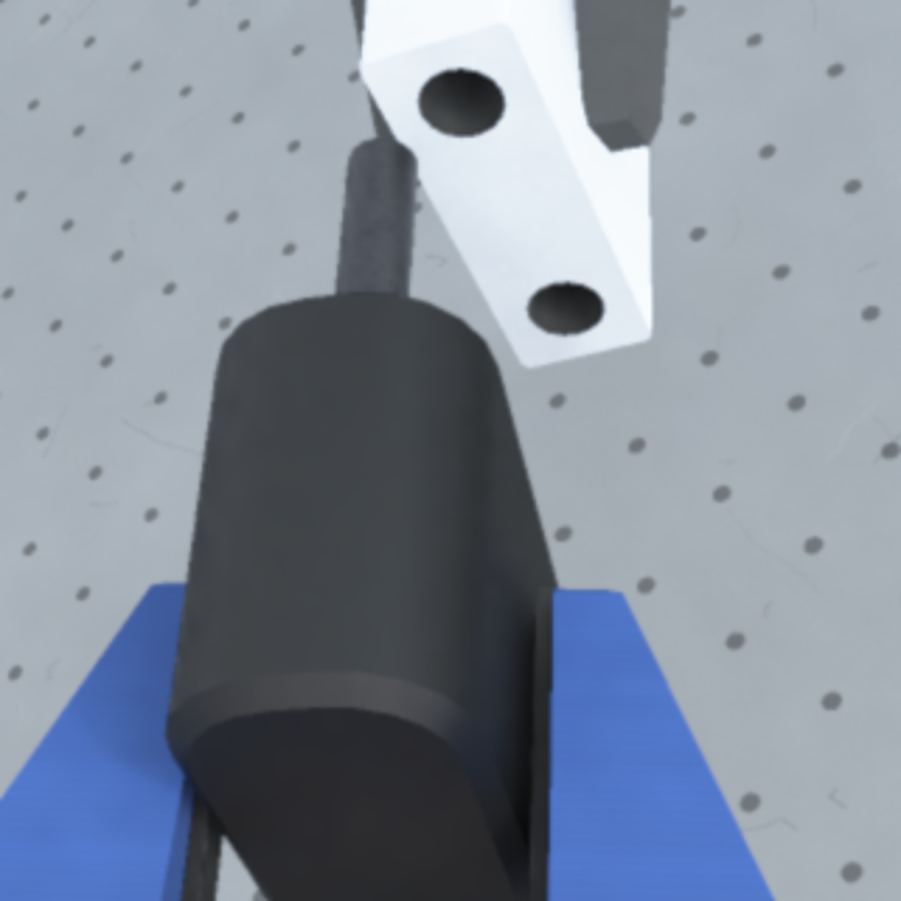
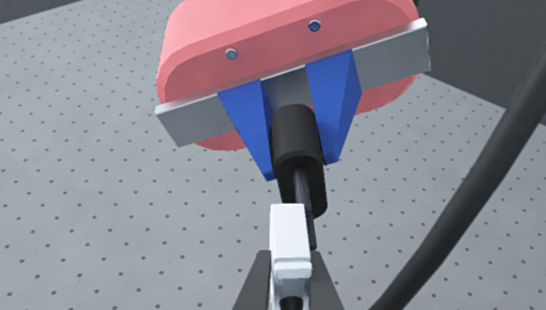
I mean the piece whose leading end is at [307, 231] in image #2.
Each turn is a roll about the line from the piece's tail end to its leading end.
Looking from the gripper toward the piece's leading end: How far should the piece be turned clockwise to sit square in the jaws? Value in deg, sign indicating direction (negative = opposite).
10
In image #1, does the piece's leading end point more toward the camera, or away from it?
away
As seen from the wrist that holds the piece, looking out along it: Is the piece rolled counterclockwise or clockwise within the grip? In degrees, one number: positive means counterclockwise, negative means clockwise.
10
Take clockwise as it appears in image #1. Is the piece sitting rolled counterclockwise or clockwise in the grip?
counterclockwise
